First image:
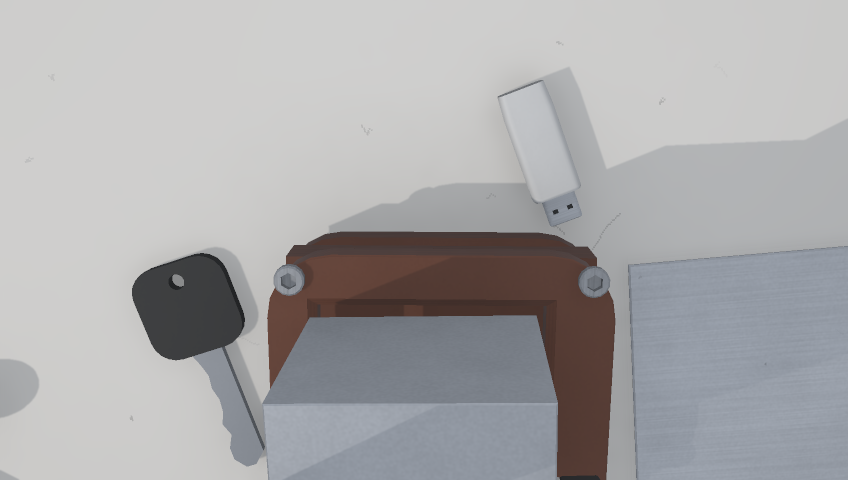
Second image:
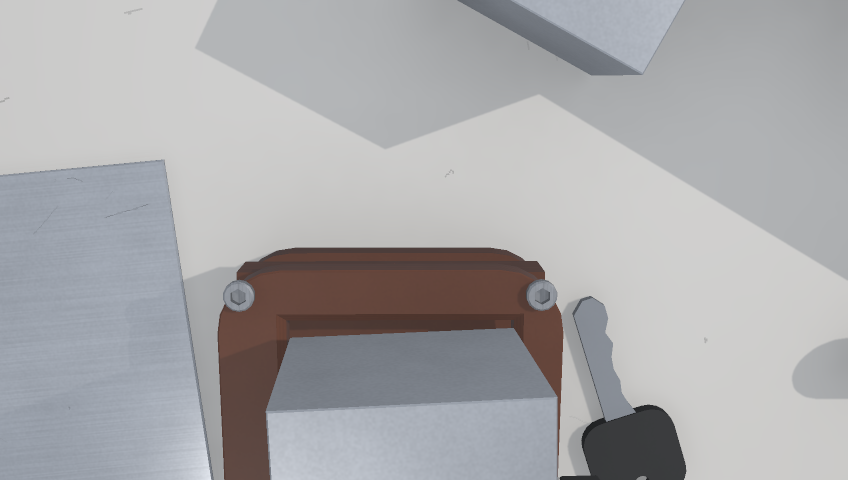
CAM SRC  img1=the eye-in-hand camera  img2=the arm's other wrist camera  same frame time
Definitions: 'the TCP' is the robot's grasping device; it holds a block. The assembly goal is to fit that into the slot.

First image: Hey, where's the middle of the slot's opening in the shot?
x=431, y=415
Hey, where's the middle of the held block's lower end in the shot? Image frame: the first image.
x=425, y=419
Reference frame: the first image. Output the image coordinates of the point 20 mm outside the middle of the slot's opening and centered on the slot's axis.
x=430, y=455
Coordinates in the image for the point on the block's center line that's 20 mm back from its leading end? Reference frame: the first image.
x=420, y=463
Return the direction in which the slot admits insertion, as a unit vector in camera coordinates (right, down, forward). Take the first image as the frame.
[0.01, -0.22, 0.97]
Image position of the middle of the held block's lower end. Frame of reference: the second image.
x=406, y=438
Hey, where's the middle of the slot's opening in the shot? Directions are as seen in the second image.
x=400, y=430
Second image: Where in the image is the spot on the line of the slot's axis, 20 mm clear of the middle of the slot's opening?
x=400, y=469
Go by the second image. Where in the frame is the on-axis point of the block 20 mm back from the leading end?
x=410, y=476
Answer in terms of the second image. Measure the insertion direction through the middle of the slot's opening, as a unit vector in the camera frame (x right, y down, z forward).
[-0.02, -0.20, 0.98]
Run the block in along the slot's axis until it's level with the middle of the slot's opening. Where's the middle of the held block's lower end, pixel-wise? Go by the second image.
x=406, y=431
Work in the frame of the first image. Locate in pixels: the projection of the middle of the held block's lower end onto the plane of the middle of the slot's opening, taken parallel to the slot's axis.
x=425, y=413
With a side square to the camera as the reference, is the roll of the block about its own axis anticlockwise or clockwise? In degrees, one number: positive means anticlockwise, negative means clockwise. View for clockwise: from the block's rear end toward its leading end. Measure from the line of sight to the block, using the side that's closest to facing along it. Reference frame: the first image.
7
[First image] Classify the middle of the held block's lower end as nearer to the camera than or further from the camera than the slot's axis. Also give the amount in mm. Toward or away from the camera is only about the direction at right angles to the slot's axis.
nearer, 0.4 mm
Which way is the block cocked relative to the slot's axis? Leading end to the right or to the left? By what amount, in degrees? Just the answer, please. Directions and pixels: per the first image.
right, 2°
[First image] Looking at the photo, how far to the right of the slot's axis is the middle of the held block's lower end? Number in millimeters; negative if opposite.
-1.3
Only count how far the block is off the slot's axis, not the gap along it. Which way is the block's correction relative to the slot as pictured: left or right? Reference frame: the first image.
Right
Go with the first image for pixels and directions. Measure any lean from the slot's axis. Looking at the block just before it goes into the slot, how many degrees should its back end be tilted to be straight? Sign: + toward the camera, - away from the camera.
+2°
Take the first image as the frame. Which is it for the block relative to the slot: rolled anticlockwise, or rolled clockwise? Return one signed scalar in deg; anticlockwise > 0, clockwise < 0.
2
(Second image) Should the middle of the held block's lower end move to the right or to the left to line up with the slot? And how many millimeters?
left, 1.3 mm
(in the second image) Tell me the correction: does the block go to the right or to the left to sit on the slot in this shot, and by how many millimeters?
To the left, 1.3 millimeters
